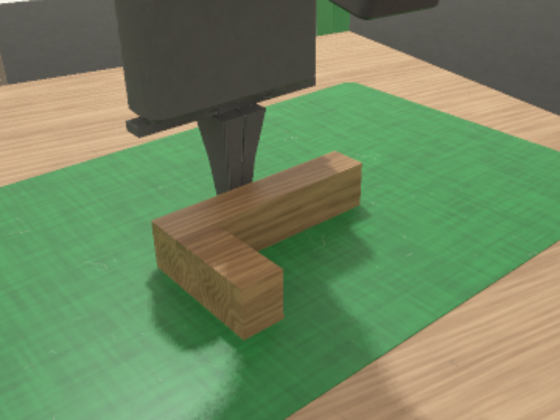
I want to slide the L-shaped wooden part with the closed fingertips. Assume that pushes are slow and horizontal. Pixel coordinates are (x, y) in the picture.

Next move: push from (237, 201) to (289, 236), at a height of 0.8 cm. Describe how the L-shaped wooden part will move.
It slides, and turns clockwise by about 20° (seen from above).
